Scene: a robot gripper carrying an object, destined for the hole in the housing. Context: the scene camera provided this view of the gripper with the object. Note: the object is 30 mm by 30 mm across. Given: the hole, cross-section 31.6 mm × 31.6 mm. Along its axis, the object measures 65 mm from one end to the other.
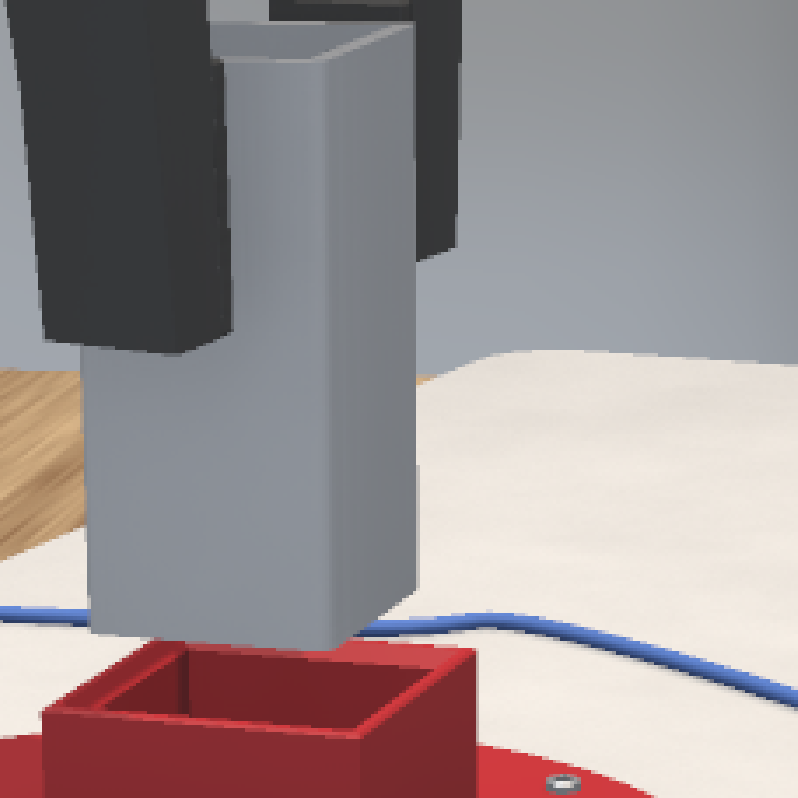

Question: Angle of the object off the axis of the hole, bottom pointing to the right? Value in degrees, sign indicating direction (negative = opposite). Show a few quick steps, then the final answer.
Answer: Bottom at (255, 609)
50 mm back along its center line: (246, 174)
If it were straight, that would be at (247, 174)
The difference has a component of 0.9 px to the left
At about 9.03 px/mm, that's 0.9 / 9.03 = 0.1 mm
Its top leans asin(0.1 / 50) = 0° that way
So: 0
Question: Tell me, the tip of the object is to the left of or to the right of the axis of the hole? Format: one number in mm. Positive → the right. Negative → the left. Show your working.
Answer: Bottom at (255, 609), hole at (262, 677)
Gap along the axis ≈ 7.9 mm
Pushed straight in, it lands at (256, 675)
Its miss has a component of 5.8 px to the left
Scale that way ≈ 8.69 px/mm
Offset = 5.8 / 8.69 = 0.7 mm
So: -0.7
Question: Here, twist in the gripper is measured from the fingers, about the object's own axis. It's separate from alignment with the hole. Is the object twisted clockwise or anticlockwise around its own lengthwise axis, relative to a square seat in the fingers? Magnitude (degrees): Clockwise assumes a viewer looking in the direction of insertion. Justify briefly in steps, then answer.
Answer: Across its bottom, its midline runs from (135, 600) to (378, 618)
Square in the fingers, that would run from (149, 594) to (365, 625)
So it's rolled about 13° anticlockwise
So: 13° anticlockwise
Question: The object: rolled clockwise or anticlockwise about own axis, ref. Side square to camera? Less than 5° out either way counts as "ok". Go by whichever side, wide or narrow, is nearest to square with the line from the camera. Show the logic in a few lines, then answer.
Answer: Across its bottom, its midline runs from (135, 600) to (378, 618)
Square to the camera, that would run from (124, 613) to (386, 605)
So it's rolled about 22° clockwise
So: Clockwise
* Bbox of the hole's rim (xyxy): [81, 633, 438, 724]
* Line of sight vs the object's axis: 75°
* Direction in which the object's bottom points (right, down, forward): [0.06, 0.94, 0.35]
